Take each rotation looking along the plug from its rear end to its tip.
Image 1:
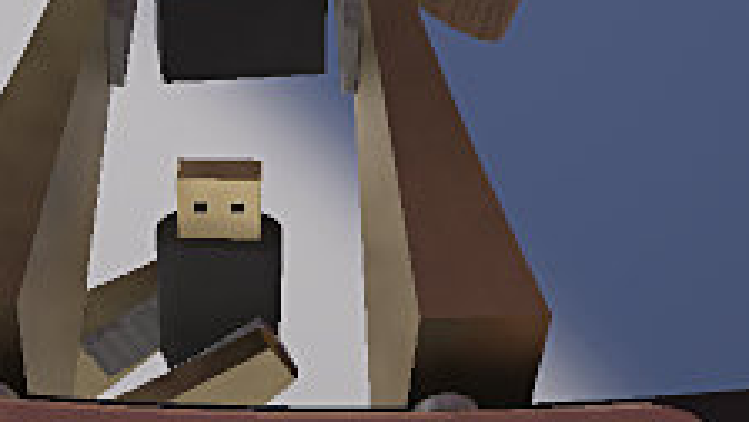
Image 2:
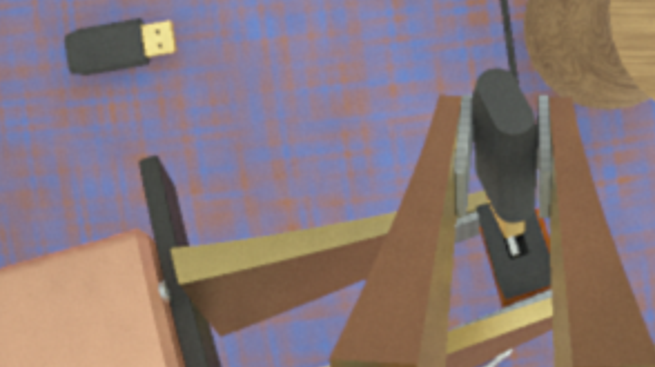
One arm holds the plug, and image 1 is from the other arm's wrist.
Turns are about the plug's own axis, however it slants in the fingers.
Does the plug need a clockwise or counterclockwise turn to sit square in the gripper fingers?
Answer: clockwise
